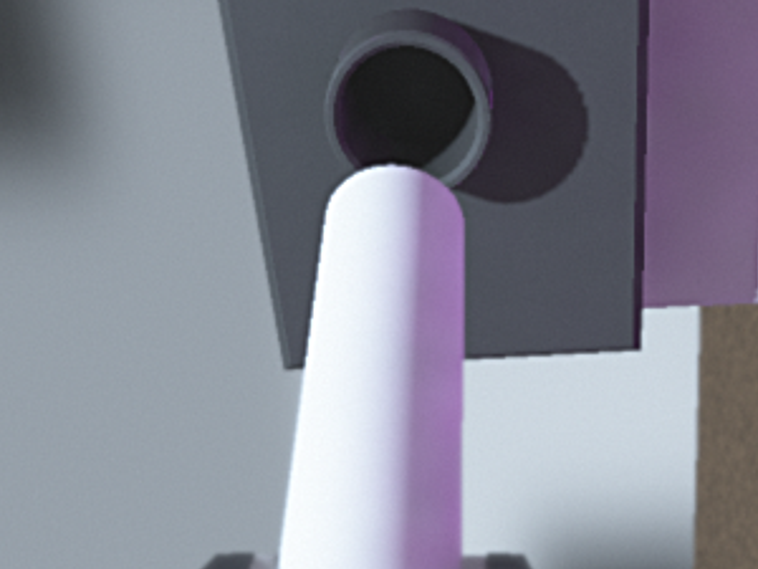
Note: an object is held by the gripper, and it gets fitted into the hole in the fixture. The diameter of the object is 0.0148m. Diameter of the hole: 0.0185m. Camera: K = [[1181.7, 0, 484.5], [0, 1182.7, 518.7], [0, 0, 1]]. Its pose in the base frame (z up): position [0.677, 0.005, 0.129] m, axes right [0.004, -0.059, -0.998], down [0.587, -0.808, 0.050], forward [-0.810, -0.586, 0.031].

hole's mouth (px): x=408, y=119
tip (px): x=395, y=226
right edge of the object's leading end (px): x=462, y=236
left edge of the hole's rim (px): x=339, y=106
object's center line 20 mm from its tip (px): x=386, y=350
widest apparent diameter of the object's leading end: 138 px
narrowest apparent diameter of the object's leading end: 114 px
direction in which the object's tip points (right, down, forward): [-0.01, -0.76, 0.65]
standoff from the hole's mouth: 36.7 mm
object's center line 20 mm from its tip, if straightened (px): x=383, y=308
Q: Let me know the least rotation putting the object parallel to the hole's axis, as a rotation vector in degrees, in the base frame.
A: [0, 1, 13]
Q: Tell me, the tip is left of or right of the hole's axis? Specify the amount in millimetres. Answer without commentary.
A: 0.4 mm right
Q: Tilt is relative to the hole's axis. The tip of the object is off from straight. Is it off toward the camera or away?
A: toward
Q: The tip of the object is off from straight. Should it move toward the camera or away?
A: away
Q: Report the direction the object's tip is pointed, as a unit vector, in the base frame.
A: [-0.97, 0.23, -0.01]
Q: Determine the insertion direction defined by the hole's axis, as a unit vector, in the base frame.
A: [-1.00, 0.00, 0.00]
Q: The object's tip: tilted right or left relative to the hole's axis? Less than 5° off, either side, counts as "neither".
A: neither
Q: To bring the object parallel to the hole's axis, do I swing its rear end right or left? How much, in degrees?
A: 2.8° left
